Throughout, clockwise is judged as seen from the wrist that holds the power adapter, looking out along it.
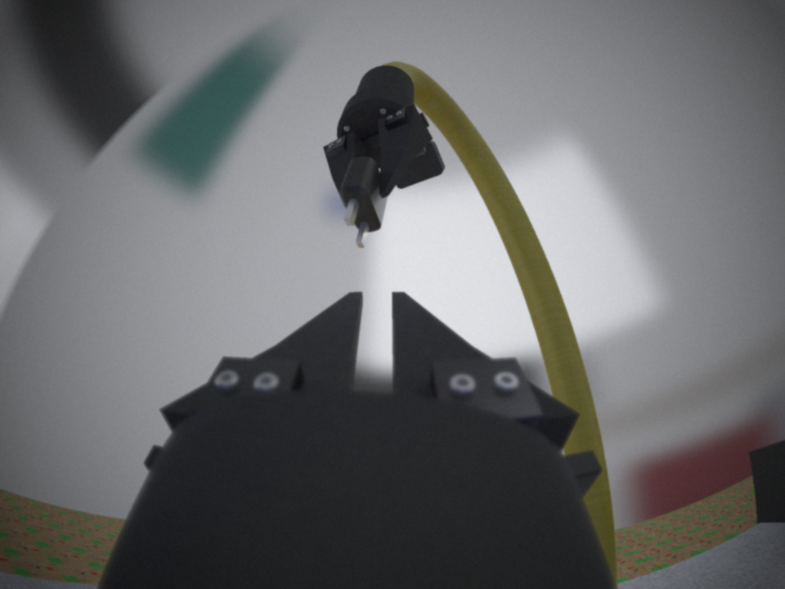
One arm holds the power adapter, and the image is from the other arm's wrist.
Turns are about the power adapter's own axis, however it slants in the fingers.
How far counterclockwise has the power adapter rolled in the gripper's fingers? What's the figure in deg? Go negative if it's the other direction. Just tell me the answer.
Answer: +15
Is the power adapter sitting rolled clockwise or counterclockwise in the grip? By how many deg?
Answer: 15° counterclockwise
